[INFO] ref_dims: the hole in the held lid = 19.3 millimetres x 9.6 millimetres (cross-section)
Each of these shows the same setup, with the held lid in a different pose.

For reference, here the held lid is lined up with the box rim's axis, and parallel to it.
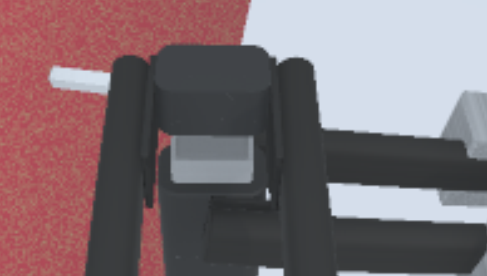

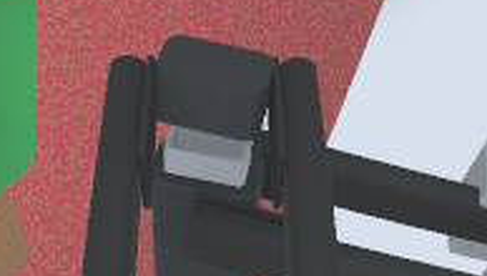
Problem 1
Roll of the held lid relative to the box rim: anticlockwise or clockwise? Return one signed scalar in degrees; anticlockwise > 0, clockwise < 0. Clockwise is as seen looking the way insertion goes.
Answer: 0
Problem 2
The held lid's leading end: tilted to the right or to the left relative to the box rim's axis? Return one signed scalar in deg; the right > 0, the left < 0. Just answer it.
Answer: -3
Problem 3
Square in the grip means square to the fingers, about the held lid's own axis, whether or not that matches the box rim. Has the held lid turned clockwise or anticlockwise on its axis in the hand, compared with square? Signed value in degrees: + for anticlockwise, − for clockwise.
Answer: -13
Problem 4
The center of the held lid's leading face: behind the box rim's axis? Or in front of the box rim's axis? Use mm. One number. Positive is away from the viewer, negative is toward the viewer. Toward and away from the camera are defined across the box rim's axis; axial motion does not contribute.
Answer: 0
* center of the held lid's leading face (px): [209, 112]
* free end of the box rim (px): [208, 141]
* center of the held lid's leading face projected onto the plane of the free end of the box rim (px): [208, 140]

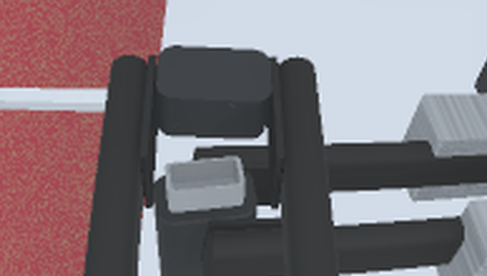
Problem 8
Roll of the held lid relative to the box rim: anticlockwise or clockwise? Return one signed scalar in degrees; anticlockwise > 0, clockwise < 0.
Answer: -8
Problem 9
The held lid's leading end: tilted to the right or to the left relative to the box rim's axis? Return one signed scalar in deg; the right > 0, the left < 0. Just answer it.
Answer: -3
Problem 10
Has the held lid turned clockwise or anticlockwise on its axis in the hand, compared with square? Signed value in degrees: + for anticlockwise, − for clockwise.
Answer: 0
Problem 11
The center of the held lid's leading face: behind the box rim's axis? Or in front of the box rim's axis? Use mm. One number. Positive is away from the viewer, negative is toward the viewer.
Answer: -2
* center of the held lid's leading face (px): [211, 112]
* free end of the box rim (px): [204, 174]
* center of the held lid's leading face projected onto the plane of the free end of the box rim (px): [210, 180]

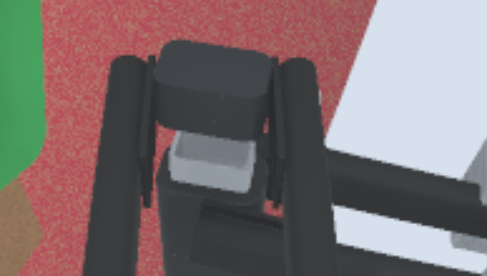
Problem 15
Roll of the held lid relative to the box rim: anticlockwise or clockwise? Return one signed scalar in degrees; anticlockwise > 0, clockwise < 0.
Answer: 0
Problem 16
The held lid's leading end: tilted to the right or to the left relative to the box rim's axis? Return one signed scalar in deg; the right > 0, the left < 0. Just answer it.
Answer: 0
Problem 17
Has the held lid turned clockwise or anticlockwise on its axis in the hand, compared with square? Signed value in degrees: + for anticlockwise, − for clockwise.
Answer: -12
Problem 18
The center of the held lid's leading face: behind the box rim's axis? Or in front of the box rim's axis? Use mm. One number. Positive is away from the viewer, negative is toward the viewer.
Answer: 0
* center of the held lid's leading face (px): [212, 112]
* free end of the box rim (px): [212, 149]
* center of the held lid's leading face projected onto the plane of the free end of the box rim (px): [212, 149]

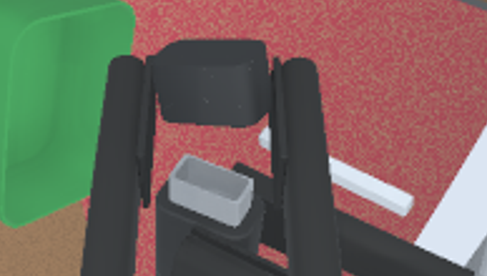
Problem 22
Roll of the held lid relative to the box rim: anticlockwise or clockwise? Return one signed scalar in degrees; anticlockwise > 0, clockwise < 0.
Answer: 0
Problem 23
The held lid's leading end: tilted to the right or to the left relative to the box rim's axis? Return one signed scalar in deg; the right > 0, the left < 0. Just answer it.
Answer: 15
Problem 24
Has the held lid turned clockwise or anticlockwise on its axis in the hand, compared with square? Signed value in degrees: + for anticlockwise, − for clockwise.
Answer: -27
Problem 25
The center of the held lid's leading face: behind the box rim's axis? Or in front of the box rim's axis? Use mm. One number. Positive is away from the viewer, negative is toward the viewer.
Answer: -2
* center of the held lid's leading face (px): [218, 110]
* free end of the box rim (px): [211, 178]
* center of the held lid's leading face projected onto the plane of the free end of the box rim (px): [212, 186]

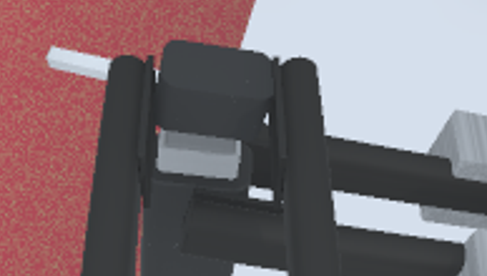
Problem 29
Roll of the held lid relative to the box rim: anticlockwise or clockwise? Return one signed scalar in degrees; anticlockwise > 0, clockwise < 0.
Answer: 4
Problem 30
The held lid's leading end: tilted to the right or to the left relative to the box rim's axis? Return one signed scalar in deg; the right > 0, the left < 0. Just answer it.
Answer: -6
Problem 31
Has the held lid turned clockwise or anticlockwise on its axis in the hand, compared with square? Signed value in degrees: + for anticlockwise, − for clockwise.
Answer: 0
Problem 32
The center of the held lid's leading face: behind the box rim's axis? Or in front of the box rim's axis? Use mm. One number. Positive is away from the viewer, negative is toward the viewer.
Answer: -2
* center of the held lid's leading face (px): [206, 112]
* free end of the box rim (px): [200, 137]
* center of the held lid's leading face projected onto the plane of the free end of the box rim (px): [203, 143]
